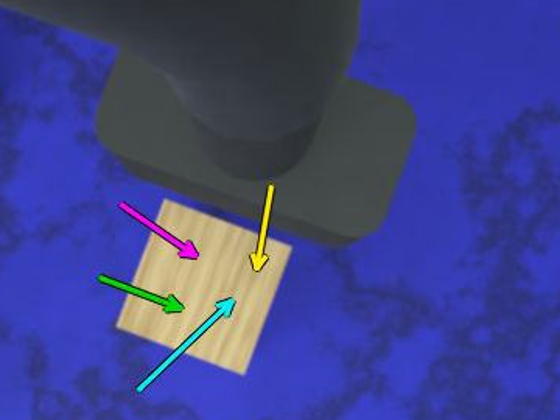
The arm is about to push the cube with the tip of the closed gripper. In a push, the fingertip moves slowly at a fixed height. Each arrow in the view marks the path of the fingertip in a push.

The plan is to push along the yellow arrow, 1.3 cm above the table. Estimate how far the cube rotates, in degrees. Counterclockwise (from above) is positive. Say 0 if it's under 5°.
-15
